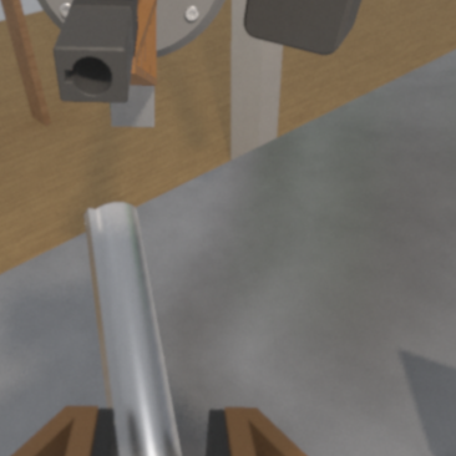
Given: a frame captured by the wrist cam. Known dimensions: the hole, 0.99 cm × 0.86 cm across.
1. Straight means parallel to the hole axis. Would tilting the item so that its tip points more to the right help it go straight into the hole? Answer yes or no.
yes
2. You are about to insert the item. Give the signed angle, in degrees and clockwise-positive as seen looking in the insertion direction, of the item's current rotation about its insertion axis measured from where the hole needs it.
+26.4°
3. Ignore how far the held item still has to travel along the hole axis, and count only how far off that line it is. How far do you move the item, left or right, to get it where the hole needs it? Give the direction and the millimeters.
8.9 mm left
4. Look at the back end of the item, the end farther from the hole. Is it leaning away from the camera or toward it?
Away
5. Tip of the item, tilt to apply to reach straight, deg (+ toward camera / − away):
-13.3°
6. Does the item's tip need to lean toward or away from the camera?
It needs to lean away from the camera.
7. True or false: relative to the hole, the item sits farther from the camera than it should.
True
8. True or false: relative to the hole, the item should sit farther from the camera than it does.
False
